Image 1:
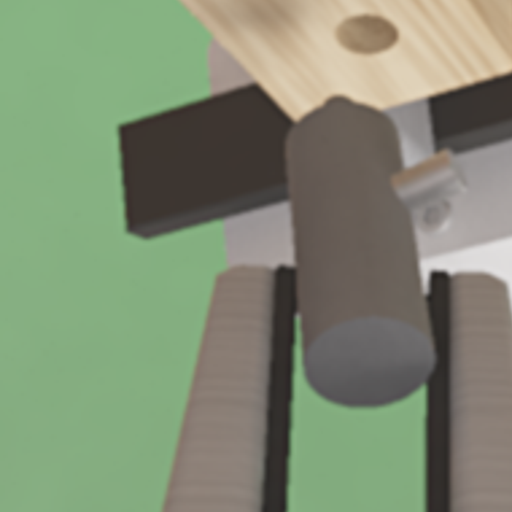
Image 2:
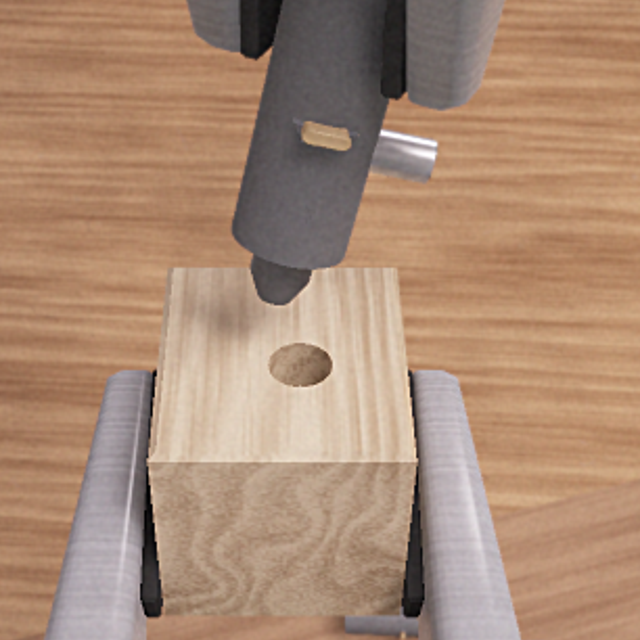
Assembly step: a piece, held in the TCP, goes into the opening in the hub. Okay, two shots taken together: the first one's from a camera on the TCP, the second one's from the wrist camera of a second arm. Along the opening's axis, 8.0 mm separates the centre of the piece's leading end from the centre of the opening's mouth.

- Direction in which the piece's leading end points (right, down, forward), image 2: [-0.23, 0.82, 0.53]
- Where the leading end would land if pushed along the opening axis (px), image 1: [341, 39]
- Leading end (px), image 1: [338, 107]
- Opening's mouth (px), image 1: [366, 34]
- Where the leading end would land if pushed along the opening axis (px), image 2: [274, 361]

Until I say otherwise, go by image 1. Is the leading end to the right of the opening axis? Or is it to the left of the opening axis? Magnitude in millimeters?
2.4 mm left
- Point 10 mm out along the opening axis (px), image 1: [364, 121]
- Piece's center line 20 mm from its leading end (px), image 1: [355, 252]
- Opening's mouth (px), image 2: [300, 364]

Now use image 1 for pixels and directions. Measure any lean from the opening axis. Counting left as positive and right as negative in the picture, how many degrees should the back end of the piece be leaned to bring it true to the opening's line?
6°

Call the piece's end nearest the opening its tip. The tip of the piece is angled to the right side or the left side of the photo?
It is angled to the left side.
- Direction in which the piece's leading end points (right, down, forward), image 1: [-0.09, -0.71, 0.70]
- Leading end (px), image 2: [273, 296]

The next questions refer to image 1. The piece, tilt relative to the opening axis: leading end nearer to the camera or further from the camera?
Further

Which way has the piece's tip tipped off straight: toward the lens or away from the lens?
Away from the lens, by 17°.

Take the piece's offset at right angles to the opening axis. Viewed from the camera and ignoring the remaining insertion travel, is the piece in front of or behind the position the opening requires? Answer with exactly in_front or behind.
behind
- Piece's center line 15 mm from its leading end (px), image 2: [313, 144]
